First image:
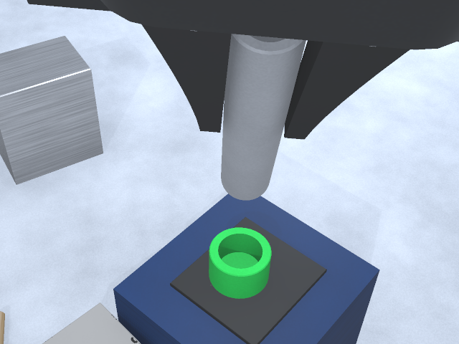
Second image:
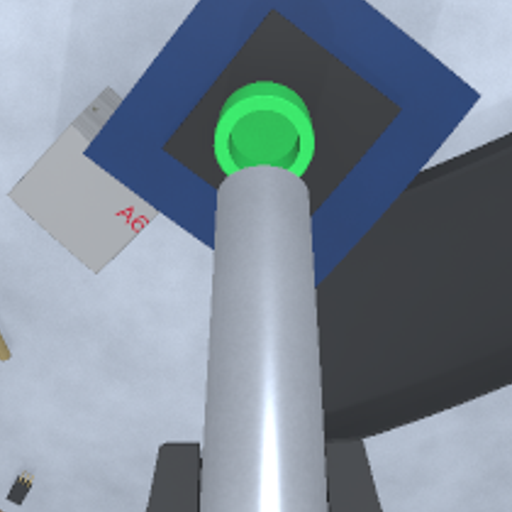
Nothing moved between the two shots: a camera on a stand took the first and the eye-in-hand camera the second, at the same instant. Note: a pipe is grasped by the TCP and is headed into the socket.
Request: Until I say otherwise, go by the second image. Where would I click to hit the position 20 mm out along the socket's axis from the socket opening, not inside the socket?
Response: (263, 169)
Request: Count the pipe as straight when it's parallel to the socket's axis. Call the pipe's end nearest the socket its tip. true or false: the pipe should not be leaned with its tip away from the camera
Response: false
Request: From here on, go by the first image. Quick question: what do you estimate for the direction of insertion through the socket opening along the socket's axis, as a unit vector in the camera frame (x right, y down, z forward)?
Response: [-0.03, 0.71, 0.70]
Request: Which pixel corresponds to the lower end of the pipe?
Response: (245, 176)
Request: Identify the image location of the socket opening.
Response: (240, 250)
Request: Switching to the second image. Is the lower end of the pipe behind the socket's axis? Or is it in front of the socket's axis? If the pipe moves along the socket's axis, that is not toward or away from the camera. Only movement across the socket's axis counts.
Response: In front
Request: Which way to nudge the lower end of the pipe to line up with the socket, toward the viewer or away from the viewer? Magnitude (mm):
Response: Away, 2.1 mm
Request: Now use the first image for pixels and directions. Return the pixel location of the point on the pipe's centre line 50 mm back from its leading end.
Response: (253, 123)
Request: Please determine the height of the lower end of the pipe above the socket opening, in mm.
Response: 42.9 mm
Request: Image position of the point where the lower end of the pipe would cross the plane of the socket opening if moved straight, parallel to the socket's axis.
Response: (240, 246)
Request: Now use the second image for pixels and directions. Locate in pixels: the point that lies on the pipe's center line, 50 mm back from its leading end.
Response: (263, 416)
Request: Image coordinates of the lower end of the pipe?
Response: (262, 197)
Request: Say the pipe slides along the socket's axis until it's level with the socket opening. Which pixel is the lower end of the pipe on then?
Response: (264, 137)
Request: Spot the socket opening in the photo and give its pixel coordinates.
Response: (264, 144)
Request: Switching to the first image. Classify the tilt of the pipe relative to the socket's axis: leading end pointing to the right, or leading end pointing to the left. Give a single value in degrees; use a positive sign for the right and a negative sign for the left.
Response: -2
